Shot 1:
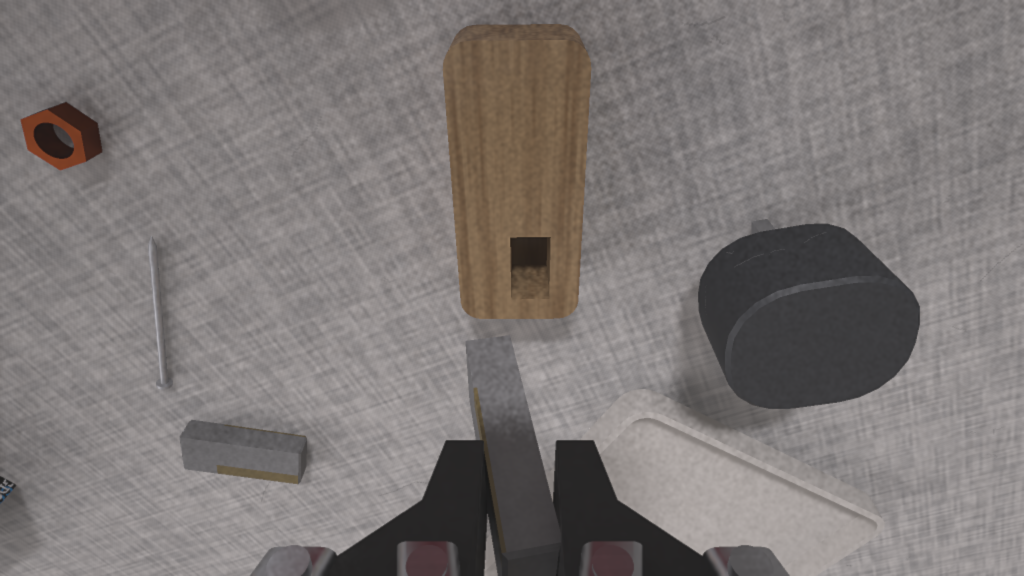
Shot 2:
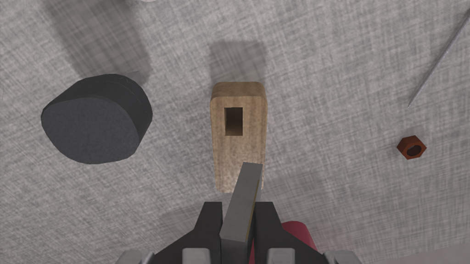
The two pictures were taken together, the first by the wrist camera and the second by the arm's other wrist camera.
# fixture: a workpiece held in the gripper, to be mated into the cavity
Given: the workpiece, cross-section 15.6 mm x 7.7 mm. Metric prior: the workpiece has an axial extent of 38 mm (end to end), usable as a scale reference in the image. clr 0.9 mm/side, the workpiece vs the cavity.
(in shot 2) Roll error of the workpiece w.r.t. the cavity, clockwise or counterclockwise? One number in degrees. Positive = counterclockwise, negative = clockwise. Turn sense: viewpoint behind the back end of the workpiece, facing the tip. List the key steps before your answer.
Across its tip, its midline runs from (244,177) to (260,179)
Matched to the cavity, that would run from (244,177) to (260,179)
So it's rolled about 0°
=> 0

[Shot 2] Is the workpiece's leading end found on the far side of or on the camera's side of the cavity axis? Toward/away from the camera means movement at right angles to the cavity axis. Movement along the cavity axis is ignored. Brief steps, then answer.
Shot 2: tip at (252,178), cavity at (233,122)
Shot 1: tip at (488,366), cavity at (530,269)
Let g be the gap along the axis, d the offset away from shot 2's camera, and s the offset to the right in shot 2
s ≈ 8.1 mm
In shot 2 it looks 22.5 mm out along the axis: 0.51 g + 0.86 d - 0.05 s = 22.5
In shot 1 it looks 17.3 mm out along the axis: 0.52 g - 0.86 d - 0.01 s = 17.3
Solving: g = 39.1 mm, d = 3.4 mm
=> Far side

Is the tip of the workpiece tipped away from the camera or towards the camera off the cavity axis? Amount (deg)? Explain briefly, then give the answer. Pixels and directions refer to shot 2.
If it were straight, the workpiece would be seen about 43° from end-on
It's seen about 36° from end-on
Its back end leans 43 - 36 = 7° towards the camera, so its tip points away from the camera
=> Away, 7 deg

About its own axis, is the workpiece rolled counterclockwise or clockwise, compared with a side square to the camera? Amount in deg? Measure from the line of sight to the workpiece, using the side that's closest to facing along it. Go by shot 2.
Counterclockwise, 9 deg

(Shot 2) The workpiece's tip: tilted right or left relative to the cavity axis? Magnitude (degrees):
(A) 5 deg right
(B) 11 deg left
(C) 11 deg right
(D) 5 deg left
C
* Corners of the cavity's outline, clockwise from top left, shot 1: (510,237), (550,236), (549,299), (511,299)
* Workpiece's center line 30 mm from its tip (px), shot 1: (520,521)
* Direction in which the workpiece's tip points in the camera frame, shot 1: [-0.19, -0.63, 0.75]
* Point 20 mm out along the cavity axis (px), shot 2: (233,144)
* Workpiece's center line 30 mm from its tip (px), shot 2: (238,235)
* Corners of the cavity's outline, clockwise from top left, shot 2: (224,107), (242,107), (242,135), (225,136)
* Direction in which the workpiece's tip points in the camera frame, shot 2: [0.19, -0.43, 0.88]
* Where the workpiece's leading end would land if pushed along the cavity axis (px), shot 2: (249,127)
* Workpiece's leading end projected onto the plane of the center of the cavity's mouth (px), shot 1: (495,257)
